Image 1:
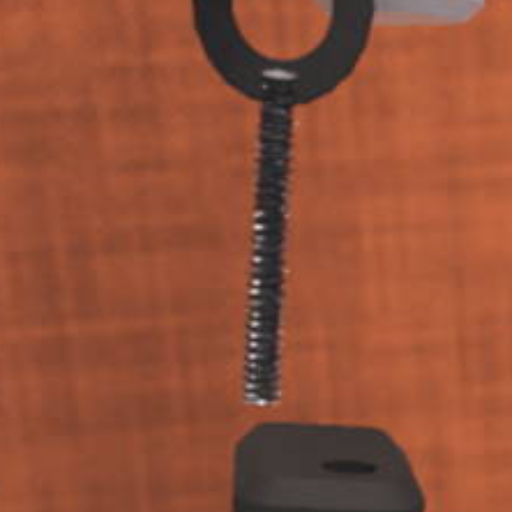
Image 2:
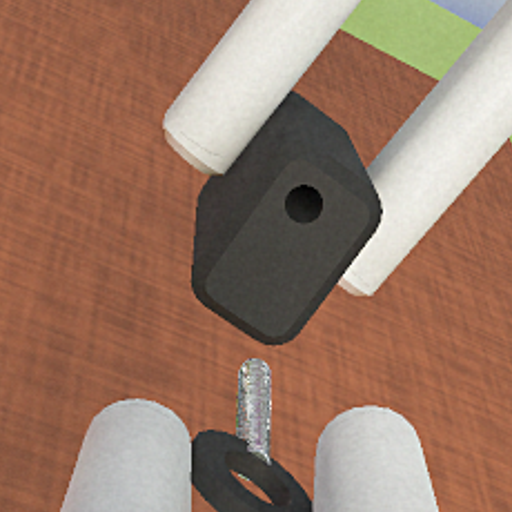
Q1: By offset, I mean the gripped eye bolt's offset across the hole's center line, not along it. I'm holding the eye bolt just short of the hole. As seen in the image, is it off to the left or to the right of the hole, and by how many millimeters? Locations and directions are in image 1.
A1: To the left, 8.1 mm

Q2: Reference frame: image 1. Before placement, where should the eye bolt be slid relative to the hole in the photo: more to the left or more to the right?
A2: It should be slid more to the right.

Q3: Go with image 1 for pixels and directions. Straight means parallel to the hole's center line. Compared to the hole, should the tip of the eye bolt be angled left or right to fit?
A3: Right.

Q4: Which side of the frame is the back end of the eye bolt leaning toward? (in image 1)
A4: Right

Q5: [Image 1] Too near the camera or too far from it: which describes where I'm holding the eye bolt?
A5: Too far from it.

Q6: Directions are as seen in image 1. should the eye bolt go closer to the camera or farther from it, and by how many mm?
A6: closer to the camera, 20.0 mm

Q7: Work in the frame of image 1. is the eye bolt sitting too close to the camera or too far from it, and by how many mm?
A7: too far from the camera, 20.0 mm
